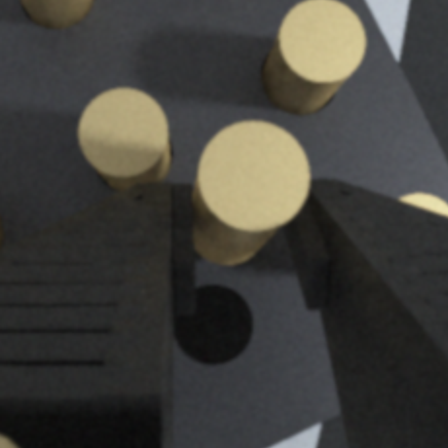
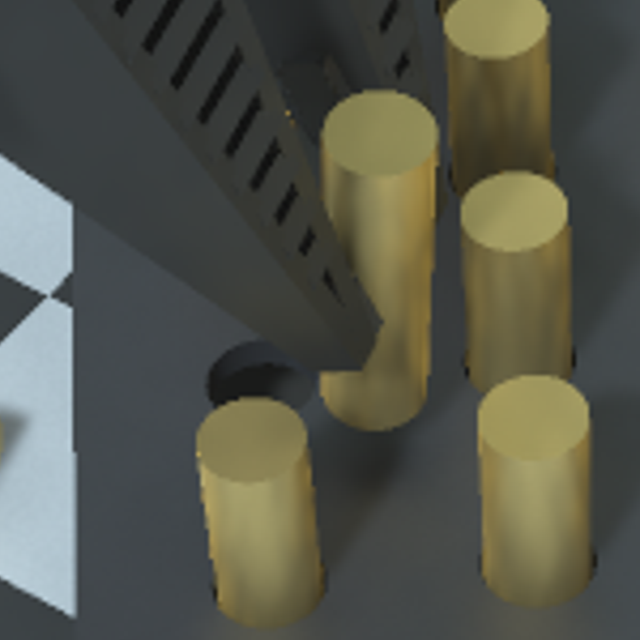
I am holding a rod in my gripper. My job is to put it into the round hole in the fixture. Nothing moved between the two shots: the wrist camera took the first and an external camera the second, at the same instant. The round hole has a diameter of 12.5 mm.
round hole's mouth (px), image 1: [212, 324]
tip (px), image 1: [226, 225]
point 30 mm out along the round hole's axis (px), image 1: [221, 341]
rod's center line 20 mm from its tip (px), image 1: [237, 205]
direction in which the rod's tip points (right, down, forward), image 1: [-0.01, 0.22, 0.98]
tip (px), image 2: [374, 388]
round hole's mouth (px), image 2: [261, 381]
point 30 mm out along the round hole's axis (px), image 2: [237, 190]
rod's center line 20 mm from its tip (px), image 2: [377, 268]
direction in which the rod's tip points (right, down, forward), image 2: [0.03, 0.51, 0.86]
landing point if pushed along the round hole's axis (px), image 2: [377, 426]
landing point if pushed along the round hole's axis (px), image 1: [224, 227]
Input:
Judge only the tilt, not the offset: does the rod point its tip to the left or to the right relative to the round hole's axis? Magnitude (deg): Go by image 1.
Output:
1° left
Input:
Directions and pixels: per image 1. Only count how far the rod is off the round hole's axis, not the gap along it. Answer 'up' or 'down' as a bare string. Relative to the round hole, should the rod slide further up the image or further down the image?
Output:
down
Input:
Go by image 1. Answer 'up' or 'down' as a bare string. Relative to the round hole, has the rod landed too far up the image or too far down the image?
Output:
up
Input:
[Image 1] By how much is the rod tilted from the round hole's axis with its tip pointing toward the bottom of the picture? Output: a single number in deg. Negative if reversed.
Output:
5
